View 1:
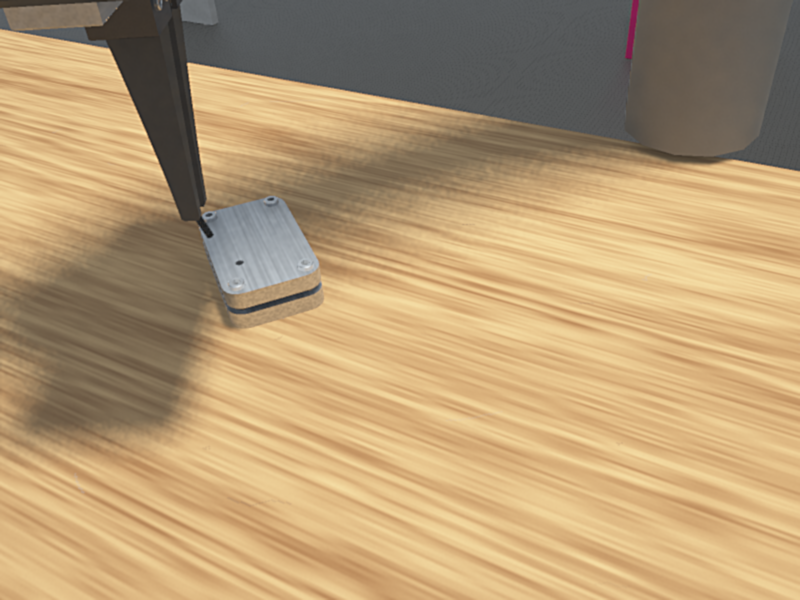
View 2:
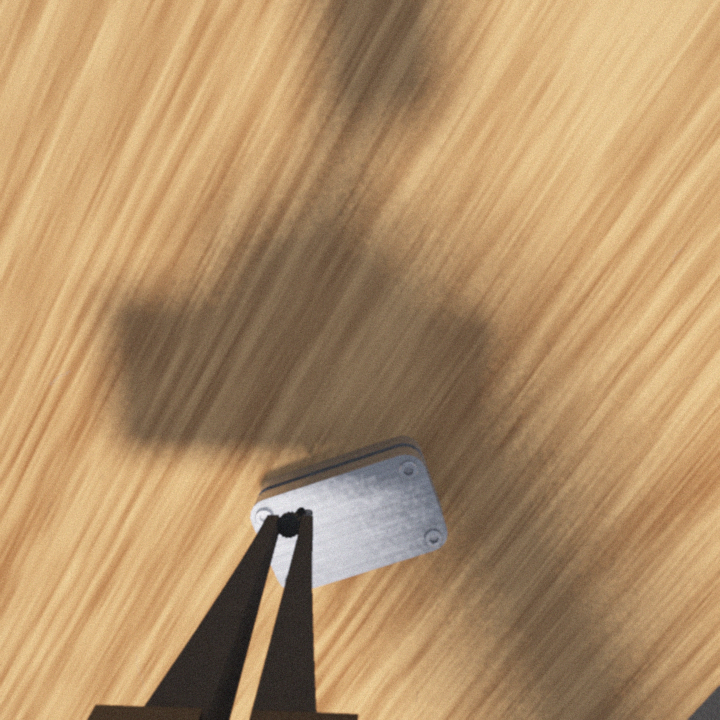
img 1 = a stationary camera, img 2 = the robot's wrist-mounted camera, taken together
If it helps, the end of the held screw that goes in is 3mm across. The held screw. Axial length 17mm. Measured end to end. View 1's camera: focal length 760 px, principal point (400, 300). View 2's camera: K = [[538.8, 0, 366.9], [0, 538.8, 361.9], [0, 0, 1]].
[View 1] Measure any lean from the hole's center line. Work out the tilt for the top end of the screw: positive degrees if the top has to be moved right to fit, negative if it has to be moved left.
+17°

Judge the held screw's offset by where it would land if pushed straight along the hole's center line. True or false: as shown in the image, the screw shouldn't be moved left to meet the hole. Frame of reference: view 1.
True
